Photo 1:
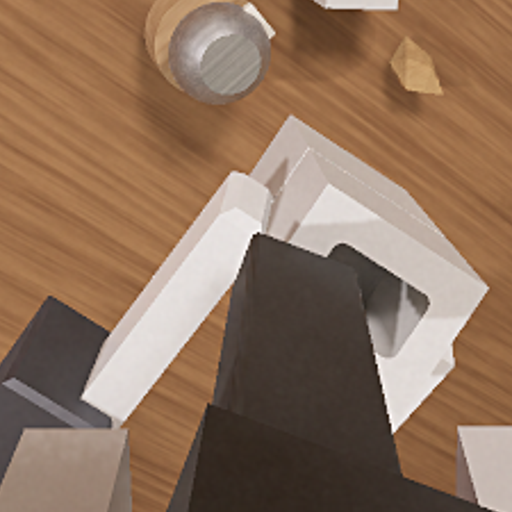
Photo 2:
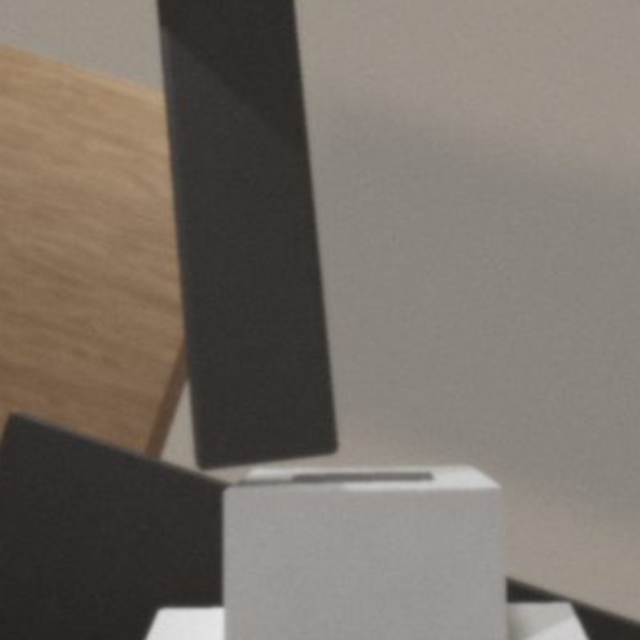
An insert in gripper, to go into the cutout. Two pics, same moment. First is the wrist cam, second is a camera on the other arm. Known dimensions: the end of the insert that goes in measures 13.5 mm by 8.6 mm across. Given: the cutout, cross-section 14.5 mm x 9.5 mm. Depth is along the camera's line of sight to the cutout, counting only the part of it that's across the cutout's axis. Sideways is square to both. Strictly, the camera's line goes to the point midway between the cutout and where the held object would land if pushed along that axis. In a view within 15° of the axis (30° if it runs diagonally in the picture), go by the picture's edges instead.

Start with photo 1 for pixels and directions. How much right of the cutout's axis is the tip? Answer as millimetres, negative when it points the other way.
-7
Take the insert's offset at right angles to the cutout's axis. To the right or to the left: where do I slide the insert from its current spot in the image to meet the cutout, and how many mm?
To the right, 7 mm
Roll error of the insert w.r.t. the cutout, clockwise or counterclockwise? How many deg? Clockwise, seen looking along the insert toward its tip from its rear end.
13° counterclockwise
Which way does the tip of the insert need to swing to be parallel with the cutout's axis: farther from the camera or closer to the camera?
Closer
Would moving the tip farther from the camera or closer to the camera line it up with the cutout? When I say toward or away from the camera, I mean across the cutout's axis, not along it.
Farther
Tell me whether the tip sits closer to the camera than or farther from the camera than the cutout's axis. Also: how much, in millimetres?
6 mm closer
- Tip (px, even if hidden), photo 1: [293, 281]
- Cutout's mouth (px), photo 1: [365, 301]
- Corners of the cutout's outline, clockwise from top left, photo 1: [339, 238], [434, 300], [391, 363], [295, 302]
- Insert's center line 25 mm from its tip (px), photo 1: [295, 356]
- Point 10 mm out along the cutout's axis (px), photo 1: [379, 330]
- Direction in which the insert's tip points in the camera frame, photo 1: [0.02, -0.05, 1.00]
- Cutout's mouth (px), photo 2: [362, 477]
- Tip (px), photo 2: [265, 459]
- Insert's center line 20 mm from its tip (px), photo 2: [247, 257]
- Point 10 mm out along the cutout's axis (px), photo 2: [361, 377]
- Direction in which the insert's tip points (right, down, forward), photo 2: [0.10, 0.99, -0.08]
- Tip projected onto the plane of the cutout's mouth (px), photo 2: [265, 481]
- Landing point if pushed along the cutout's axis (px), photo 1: [292, 275]
